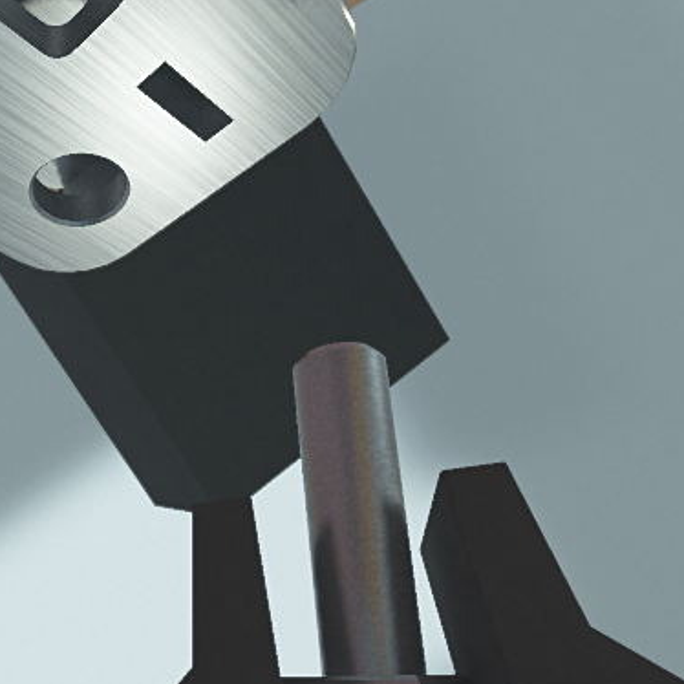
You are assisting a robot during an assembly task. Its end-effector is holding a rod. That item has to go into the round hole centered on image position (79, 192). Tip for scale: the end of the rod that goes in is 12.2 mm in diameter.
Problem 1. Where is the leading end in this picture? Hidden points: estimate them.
(337, 355)
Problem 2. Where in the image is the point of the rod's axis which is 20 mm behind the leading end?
(353, 498)
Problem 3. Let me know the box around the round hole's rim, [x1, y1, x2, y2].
[32, 156, 126, 224]
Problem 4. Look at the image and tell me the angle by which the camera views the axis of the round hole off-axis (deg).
46°
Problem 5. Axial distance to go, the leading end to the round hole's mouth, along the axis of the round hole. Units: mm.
38.1 mm
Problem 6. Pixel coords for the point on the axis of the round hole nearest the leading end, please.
(93, 392)
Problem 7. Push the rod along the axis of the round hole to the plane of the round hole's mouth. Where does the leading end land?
(290, 152)
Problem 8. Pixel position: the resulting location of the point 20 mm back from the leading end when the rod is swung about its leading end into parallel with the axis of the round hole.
(368, 490)
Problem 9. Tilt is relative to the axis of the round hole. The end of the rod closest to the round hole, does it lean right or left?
It leans right.
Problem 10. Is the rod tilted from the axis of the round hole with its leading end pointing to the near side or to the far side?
near side
